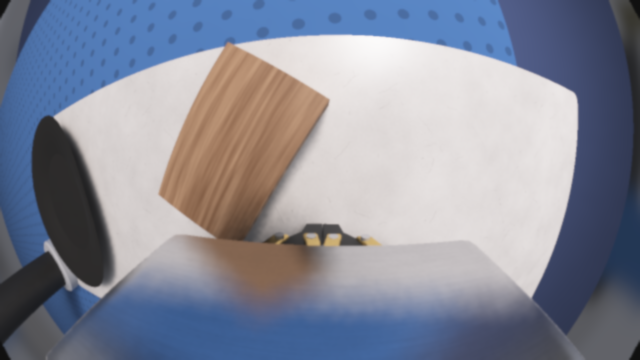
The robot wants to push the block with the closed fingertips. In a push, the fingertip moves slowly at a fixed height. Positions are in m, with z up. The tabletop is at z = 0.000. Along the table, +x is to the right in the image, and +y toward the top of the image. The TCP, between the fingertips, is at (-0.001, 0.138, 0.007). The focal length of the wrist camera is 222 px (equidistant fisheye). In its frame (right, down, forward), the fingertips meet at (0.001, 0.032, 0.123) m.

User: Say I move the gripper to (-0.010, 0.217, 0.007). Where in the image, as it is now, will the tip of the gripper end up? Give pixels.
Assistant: (304, 89)

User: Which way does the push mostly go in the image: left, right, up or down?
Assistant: up

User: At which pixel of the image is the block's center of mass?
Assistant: (238, 148)

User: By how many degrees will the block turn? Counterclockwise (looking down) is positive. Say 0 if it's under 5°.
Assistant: 29

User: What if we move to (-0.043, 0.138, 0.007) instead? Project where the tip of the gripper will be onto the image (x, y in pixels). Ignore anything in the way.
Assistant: (250, 234)

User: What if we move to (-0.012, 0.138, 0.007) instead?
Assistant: (302, 236)
